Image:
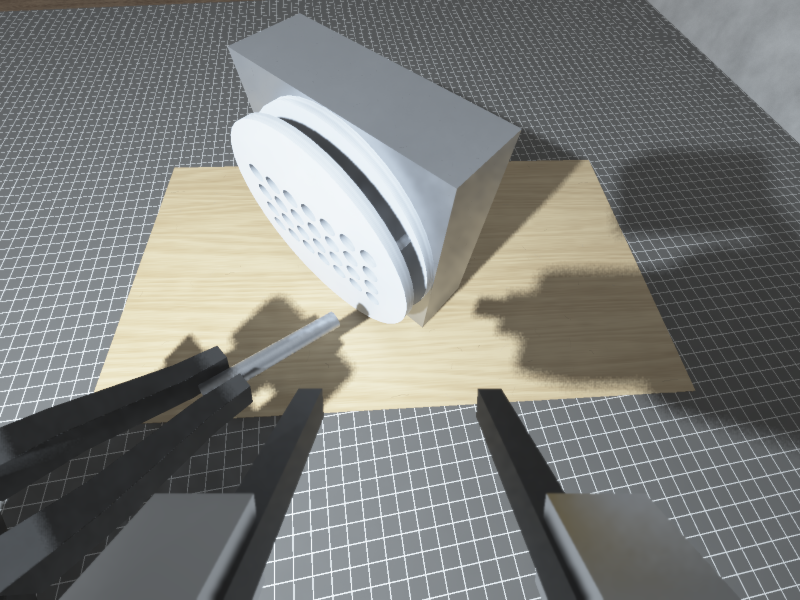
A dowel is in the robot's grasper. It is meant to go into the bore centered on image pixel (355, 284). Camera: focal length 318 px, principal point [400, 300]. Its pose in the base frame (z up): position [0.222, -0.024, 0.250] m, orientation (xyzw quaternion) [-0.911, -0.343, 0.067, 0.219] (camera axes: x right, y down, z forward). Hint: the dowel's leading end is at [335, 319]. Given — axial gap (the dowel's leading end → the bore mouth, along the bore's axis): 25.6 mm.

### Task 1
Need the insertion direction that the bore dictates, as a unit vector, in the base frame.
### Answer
[0.00, 1.00, 0.00]
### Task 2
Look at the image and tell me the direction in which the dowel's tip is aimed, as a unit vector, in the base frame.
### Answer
[0.17, 0.97, -0.19]
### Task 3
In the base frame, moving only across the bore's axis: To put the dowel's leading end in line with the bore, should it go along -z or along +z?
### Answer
+z
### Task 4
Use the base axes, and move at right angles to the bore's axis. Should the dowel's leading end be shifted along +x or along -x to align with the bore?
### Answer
-x
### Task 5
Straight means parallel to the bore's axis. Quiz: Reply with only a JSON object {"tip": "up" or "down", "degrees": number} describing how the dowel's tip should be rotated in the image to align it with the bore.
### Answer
{"tip": "up", "degrees": 14}
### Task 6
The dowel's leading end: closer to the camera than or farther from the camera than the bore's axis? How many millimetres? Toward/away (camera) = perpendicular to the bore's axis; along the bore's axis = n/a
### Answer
Hard to tell from this view: somewhere between 1.0 mm closer and 10.0 mm farther. I'd look again from closer, or from another side.
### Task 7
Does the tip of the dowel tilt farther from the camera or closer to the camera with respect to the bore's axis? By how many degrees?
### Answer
farther, 6°
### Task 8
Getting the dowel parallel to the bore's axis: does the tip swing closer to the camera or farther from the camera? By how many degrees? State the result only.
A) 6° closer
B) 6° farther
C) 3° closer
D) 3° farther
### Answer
A
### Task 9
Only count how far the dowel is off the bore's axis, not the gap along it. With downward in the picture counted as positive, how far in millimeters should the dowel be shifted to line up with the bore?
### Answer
-7.3 mm
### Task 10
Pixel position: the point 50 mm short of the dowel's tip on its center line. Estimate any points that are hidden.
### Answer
[262, 360]
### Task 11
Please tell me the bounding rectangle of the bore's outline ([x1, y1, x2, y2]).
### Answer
[349, 278, 361, 291]
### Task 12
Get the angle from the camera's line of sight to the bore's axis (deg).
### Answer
73°
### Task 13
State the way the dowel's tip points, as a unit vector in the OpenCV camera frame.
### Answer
[0.76, -0.46, 0.47]
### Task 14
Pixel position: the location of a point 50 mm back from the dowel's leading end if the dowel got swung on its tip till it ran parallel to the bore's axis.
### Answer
[275, 375]
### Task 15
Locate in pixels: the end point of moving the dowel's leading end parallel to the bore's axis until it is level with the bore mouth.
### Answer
[361, 293]
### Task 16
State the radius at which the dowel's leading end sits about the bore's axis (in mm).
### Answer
8.1 mm
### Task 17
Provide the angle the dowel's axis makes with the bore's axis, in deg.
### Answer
15°
